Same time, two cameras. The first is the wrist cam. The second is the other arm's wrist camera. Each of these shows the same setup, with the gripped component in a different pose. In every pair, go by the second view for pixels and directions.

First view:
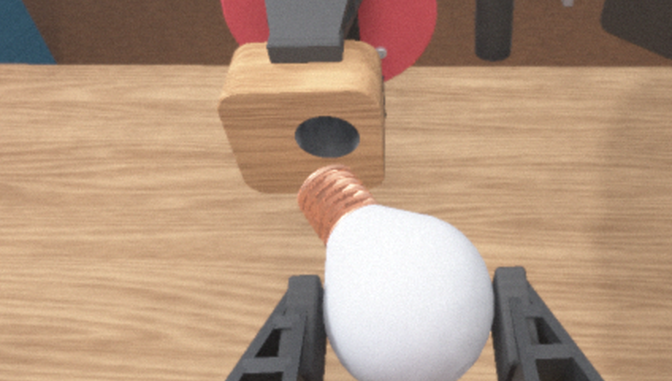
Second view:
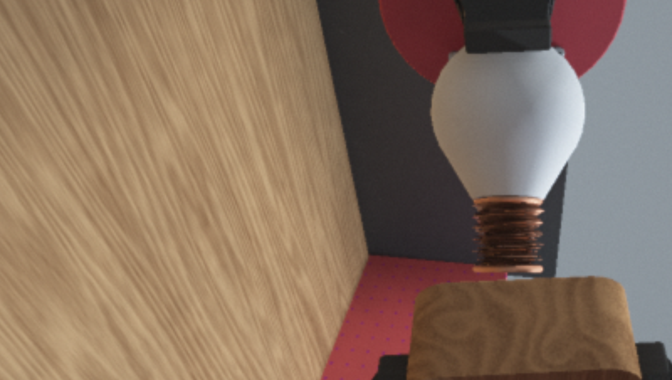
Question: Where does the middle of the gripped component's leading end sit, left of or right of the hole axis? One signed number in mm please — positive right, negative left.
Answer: -6.5

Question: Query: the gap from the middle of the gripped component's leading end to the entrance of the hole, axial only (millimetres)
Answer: 11.6 mm

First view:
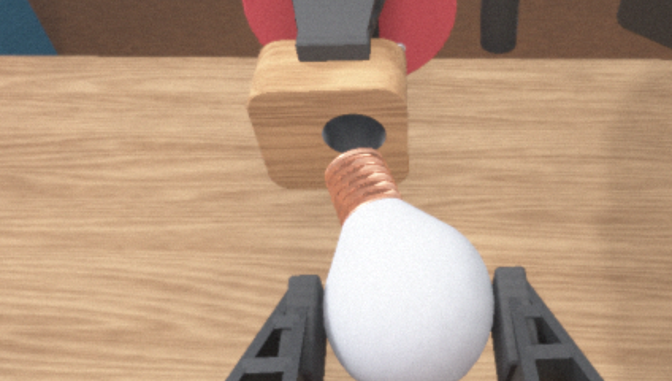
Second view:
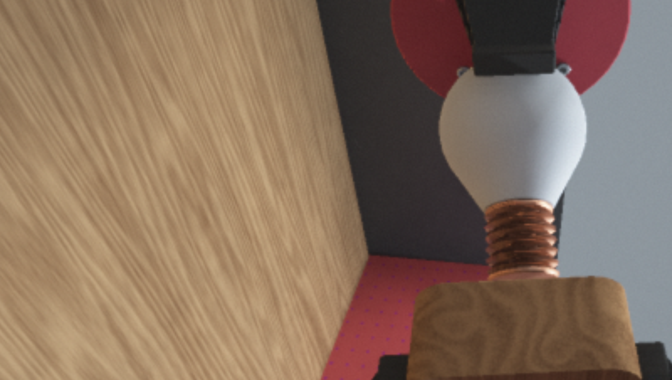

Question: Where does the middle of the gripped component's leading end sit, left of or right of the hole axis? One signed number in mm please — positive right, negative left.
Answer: -2.8

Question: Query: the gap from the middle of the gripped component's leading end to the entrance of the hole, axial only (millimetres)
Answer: 8.9 mm

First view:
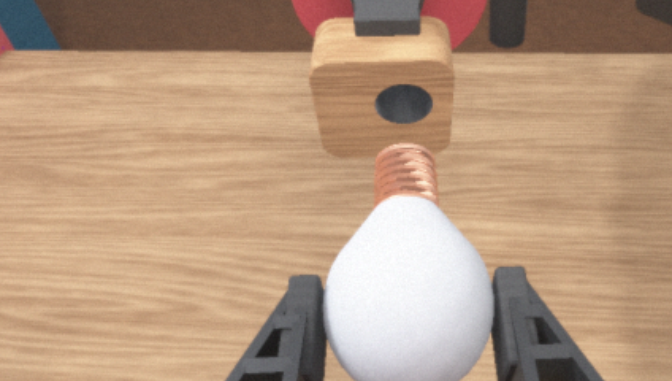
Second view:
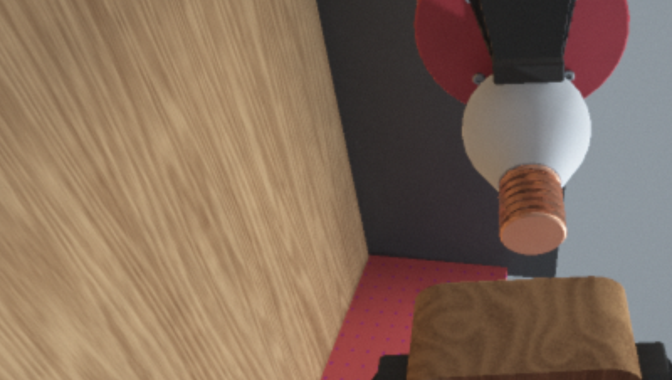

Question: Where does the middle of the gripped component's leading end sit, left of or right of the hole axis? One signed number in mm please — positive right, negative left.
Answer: 0.0

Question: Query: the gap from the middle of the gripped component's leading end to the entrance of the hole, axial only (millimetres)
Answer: 21.2 mm

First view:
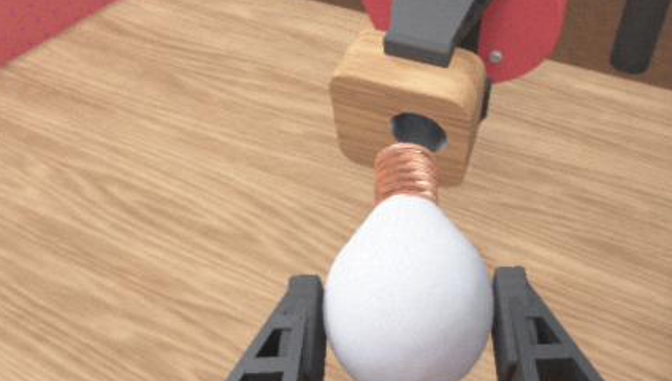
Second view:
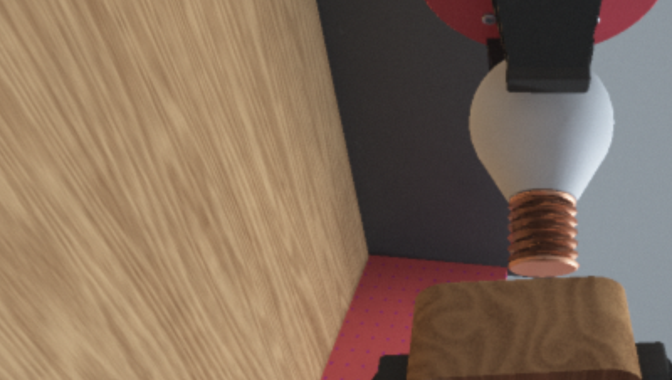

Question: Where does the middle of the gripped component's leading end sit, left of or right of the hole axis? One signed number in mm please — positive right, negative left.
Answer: 1.8

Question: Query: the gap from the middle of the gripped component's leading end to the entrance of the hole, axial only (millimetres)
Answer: 11.5 mm

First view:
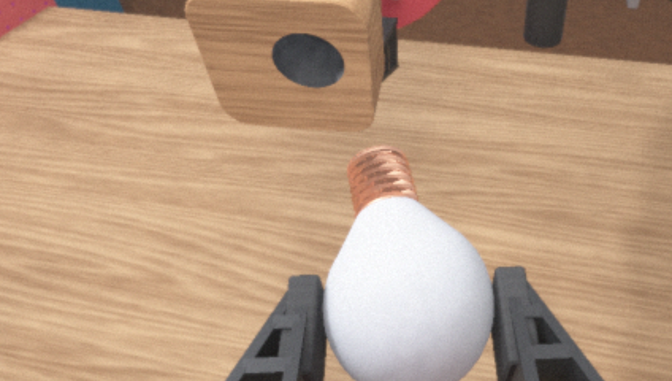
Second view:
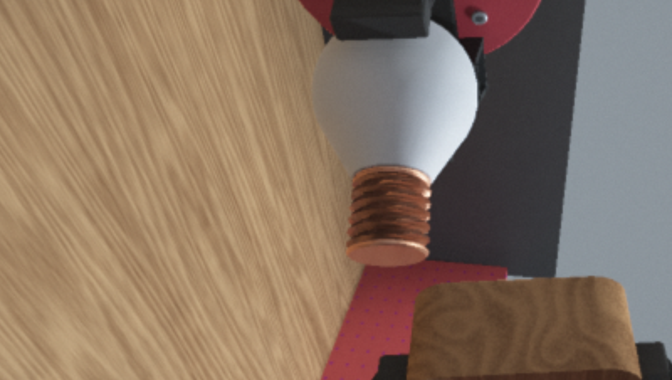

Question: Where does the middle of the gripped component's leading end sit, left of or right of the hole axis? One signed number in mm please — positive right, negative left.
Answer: -32.1

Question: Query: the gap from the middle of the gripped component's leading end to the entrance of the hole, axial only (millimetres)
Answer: 5.9 mm
